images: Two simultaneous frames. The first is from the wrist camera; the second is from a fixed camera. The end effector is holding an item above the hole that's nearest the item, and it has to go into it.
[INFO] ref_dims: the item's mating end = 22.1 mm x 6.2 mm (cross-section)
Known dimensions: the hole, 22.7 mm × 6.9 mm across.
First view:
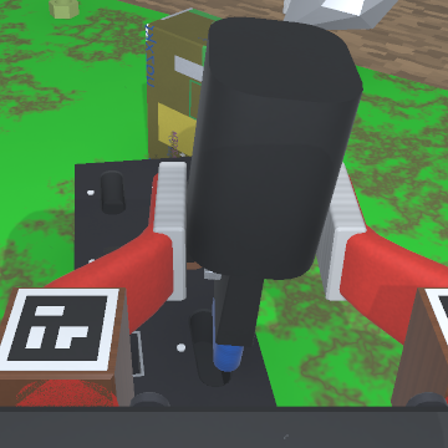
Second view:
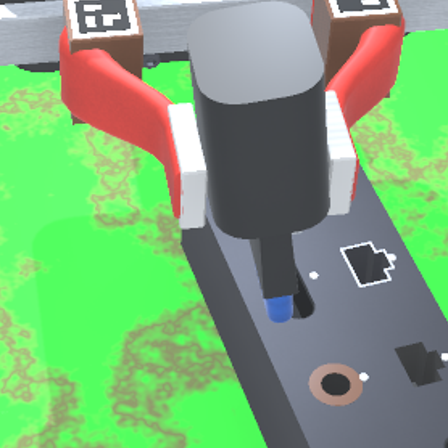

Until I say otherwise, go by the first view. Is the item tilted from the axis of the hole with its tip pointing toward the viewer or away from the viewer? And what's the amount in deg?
away, 1°
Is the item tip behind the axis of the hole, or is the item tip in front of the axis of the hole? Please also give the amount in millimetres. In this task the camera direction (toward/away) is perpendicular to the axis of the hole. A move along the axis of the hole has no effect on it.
behind, 2.9 mm
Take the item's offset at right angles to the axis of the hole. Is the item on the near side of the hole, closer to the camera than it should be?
No
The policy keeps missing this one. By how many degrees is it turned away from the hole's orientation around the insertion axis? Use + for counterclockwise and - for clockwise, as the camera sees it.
-9°
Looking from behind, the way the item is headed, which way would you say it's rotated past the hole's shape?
Clockwise.
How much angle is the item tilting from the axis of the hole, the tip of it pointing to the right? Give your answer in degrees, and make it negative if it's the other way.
-6
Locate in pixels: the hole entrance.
[209, 345]
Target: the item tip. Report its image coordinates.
[225, 334]
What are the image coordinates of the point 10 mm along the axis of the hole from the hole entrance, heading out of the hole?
[210, 315]
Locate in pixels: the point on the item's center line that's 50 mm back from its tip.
[259, 165]
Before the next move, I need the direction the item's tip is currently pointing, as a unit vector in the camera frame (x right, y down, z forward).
[-0.11, 0.82, 0.56]
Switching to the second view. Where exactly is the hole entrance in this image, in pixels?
[287, 282]
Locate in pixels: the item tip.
[273, 290]
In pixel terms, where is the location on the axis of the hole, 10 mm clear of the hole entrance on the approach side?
[289, 254]
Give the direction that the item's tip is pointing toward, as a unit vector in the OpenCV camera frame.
[0.11, 0.71, 0.70]
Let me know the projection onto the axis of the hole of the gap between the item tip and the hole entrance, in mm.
0.7 mm
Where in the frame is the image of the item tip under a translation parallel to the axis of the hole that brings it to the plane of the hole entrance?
[273, 292]
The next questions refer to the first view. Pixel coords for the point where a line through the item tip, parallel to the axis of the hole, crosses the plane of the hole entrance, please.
[225, 336]
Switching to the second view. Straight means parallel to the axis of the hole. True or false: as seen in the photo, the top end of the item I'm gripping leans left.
True
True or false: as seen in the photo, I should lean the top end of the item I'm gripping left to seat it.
False
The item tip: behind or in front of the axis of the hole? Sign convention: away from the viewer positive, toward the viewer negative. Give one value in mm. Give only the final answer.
-3.5
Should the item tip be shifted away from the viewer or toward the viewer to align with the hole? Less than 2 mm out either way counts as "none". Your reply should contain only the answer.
away
